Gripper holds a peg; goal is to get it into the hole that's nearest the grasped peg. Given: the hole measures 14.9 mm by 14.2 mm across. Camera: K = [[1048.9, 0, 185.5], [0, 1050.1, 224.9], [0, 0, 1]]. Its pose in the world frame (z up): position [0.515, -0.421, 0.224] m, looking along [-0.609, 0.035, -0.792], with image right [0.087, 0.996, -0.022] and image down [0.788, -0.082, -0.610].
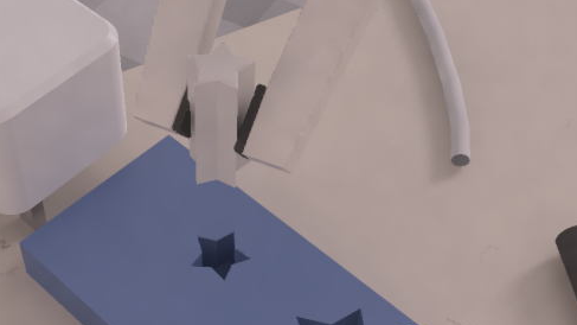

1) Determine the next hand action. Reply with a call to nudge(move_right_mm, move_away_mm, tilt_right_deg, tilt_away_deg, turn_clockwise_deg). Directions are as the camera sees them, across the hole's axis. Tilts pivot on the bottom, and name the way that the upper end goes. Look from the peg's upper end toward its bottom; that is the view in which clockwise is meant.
nudge(0.1, 0.1, 0, 0, 20)

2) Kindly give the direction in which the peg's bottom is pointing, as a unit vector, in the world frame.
[0.00, 0.00, -1.00]
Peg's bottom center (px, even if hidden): [219, 167]
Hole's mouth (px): [219, 254]
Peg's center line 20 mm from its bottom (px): [219, 104]
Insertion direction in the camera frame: [0.02, 0.61, 0.79]
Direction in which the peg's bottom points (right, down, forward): [0.02, 0.61, 0.79]
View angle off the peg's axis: 41°
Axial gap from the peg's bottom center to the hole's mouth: 33.0 mm
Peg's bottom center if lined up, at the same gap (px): [219, 167]
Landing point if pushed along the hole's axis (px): [218, 254]
